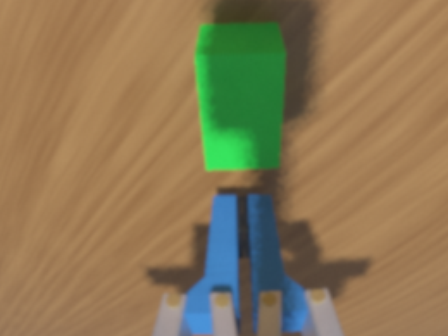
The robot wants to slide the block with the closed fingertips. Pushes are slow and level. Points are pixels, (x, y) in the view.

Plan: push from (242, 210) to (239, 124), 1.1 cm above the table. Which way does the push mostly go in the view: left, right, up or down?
up

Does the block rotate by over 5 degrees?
No.
